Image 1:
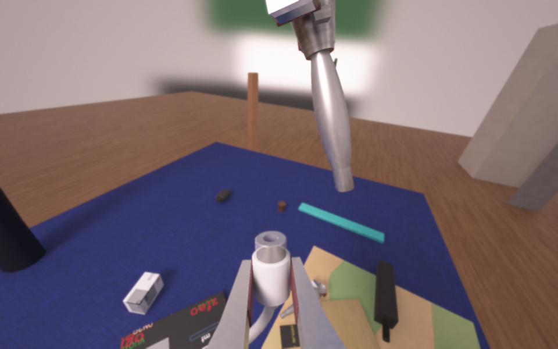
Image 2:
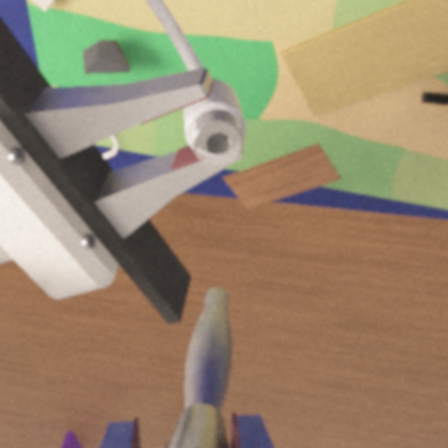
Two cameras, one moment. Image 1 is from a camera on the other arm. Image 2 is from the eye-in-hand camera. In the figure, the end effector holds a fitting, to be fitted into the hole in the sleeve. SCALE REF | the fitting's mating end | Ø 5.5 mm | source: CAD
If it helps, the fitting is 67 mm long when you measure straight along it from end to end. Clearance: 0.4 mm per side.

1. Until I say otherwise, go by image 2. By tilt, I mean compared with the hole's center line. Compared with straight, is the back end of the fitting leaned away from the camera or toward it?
Toward the camera
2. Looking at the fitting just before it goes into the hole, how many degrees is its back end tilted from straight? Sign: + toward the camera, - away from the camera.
+12°
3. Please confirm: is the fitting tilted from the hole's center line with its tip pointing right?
yes
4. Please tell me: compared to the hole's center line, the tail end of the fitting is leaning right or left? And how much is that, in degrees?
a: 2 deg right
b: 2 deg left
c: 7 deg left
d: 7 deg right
c
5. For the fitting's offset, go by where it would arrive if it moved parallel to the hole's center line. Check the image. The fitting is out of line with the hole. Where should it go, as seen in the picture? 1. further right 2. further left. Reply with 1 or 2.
1
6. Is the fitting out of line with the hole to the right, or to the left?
left
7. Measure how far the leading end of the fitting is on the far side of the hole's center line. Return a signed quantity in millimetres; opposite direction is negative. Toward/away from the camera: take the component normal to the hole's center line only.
27.9
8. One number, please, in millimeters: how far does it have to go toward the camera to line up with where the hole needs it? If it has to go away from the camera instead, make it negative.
+27.9 mm
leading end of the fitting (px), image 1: [345, 188]
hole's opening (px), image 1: [270, 238]
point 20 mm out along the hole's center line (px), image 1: [269, 191]
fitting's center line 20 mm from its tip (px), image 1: [333, 125]
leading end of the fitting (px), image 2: [217, 296]
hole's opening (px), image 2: [218, 144]
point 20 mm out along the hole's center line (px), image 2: [226, 186]
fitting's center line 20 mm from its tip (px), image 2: [210, 350]
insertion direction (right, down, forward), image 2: [-0.08, -0.52, 0.85]
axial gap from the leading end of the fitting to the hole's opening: 24.1 mm
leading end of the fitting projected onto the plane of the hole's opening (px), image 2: [210, 236]
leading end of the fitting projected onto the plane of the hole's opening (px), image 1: [342, 256]
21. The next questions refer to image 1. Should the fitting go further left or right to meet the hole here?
left
